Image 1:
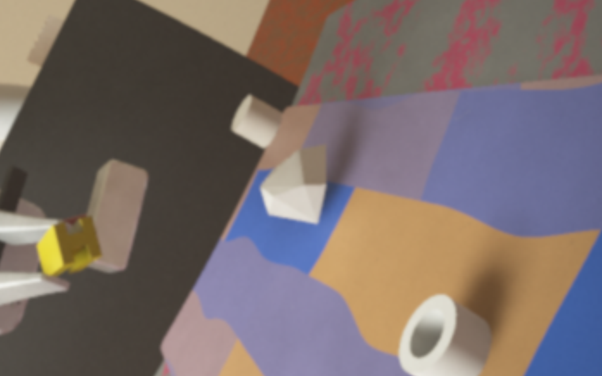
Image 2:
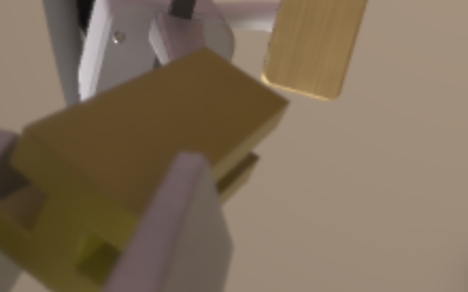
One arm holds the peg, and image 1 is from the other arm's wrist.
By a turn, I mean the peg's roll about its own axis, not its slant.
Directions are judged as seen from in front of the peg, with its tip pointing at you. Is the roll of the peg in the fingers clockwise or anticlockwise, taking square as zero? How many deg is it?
30.9° anticlockwise
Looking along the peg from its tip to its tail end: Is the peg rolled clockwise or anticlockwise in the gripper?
Anticlockwise
